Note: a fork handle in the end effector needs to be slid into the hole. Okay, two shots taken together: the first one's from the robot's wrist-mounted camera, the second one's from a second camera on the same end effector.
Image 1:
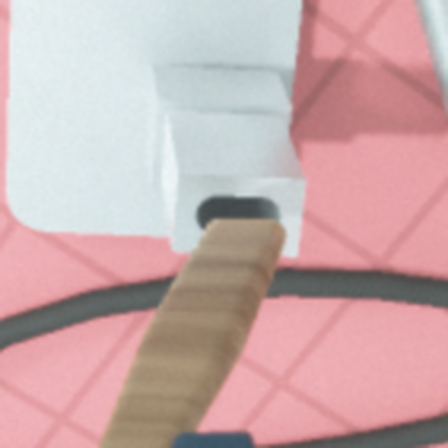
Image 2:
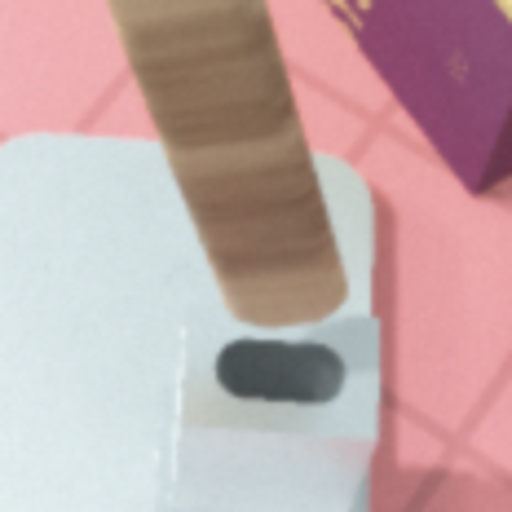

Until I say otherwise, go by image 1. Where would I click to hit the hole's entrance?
(238, 215)

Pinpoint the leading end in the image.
(248, 229)

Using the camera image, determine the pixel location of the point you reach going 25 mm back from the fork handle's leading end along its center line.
(227, 272)

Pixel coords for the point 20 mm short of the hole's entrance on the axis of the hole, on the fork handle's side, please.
(250, 261)

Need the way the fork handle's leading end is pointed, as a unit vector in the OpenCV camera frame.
[0.22, -0.29, 0.93]

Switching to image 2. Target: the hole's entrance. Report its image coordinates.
(280, 370)

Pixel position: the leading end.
(292, 311)

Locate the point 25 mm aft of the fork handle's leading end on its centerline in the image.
(253, 198)

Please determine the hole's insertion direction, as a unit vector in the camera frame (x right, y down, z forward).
[0.01, 0.45, 0.89]

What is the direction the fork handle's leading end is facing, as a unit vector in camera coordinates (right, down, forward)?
[0.24, 0.54, 0.80]

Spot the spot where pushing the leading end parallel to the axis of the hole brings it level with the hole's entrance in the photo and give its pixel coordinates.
(283, 349)

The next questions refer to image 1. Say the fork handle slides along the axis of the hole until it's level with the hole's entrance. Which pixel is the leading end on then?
(241, 202)

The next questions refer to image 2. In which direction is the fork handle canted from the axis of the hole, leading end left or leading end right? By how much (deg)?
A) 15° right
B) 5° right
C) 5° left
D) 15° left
A

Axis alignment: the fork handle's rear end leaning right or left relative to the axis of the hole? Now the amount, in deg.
15° left

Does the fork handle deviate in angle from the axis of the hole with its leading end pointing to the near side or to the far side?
near side

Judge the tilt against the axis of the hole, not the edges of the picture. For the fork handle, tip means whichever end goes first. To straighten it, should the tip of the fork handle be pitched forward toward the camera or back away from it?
The tip should be pitched back away from the camera.

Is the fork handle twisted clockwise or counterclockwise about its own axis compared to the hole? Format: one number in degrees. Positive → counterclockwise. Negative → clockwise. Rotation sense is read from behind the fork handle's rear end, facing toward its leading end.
6

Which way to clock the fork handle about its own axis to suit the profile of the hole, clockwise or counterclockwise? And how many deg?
6° clockwise

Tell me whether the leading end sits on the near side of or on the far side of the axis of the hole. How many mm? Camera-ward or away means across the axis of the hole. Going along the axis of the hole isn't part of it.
2.6 mm to the far side

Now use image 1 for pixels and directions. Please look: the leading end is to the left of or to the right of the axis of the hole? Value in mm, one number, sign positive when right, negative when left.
1.1

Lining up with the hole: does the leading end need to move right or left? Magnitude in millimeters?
1.1 mm left
